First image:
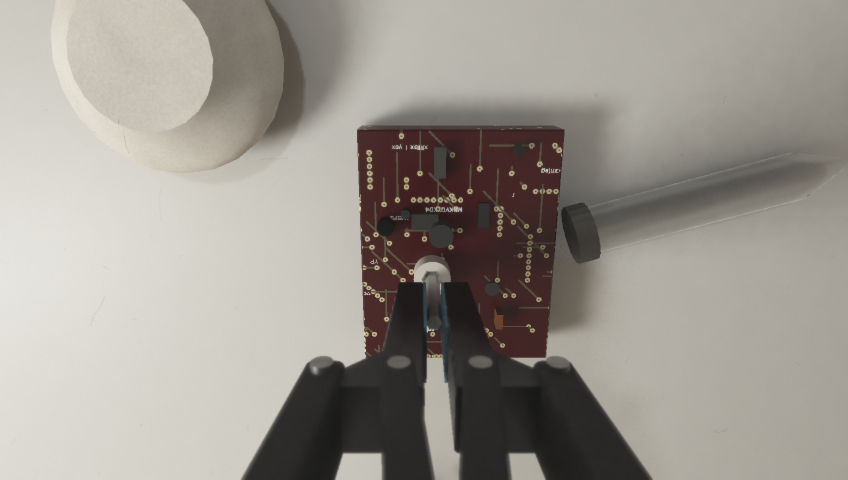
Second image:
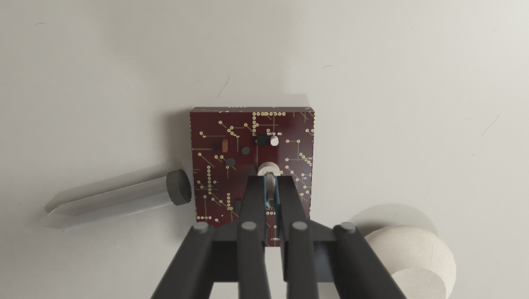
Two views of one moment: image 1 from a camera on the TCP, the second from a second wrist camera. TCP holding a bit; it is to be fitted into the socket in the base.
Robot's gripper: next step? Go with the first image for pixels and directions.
It's lined up and straight, so slide it straight in.
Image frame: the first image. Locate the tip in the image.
(431, 281)
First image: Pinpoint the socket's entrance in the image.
(432, 279)
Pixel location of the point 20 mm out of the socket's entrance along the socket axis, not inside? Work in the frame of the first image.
(433, 304)
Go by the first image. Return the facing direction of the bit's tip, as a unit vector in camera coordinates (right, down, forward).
[0.00, -0.30, 0.95]
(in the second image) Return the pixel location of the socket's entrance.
(269, 177)
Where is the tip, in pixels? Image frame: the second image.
(269, 177)
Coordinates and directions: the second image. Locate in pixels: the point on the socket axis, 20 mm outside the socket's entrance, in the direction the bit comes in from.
(269, 192)
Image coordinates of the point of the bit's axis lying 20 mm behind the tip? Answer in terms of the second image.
(270, 193)
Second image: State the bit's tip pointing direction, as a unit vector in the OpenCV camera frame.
[0.00, -0.30, 0.96]
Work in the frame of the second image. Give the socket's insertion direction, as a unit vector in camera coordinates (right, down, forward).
[0.00, -0.30, 0.95]
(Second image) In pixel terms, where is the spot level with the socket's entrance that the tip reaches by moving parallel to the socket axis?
(269, 176)
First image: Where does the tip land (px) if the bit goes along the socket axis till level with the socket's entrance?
(431, 279)
